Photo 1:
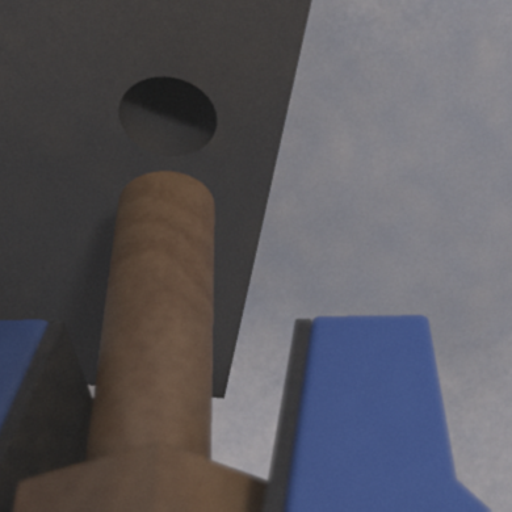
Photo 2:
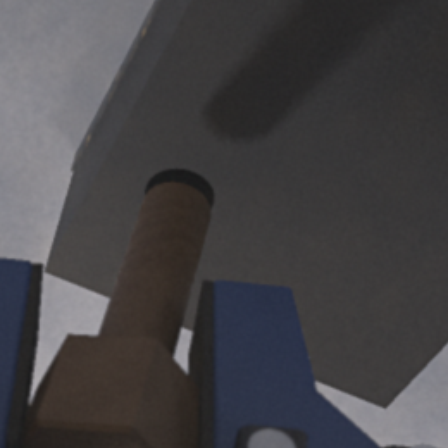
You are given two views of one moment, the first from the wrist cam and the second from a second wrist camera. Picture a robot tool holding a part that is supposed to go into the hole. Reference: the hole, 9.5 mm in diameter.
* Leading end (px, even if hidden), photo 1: [167, 203]
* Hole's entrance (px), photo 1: [168, 117]
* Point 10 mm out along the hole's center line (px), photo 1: [154, 177]
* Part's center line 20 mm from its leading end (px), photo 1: [155, 369]
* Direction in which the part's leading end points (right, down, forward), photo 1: [-0.18, -0.66, 0.73]
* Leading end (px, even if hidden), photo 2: [177, 208]
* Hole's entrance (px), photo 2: [179, 195]
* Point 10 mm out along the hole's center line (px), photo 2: [170, 246]
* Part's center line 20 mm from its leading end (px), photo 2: [146, 311]
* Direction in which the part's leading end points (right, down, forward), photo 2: [0.19, -0.60, 0.78]
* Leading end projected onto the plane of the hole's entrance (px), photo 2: [184, 169]
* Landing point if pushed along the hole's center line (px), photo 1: [177, 155]
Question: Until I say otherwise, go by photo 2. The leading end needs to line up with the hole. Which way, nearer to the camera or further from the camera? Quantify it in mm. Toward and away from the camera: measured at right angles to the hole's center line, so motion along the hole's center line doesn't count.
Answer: 4.7 mm further
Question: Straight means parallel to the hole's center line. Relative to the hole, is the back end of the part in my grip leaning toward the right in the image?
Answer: No
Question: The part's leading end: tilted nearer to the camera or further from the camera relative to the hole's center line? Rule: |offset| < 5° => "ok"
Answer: ok
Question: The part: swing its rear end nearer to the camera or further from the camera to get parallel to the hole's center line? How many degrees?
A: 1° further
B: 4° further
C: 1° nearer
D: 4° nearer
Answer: B
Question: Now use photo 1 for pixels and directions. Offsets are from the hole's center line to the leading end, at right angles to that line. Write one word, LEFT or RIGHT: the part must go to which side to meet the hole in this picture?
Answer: LEFT
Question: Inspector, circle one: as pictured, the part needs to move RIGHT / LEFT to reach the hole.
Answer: Left
